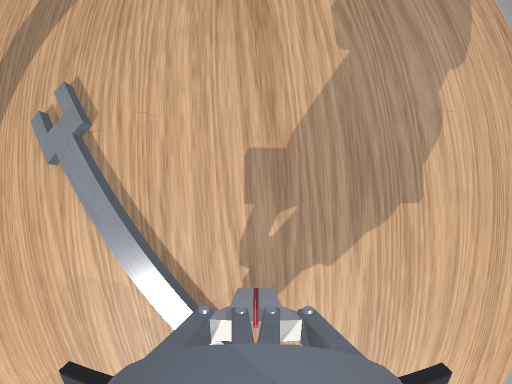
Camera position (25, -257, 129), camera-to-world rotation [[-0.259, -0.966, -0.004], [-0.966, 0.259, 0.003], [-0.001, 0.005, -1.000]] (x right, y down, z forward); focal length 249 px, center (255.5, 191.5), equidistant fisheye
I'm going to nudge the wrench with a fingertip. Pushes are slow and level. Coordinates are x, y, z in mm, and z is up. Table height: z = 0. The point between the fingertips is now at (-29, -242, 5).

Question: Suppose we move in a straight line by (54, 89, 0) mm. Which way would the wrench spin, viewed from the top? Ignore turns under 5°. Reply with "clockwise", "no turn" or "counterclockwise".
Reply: clockwise

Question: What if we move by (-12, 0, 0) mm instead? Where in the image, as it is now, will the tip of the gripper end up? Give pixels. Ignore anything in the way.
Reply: (261, 314)

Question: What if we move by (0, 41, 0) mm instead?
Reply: (184, 310)
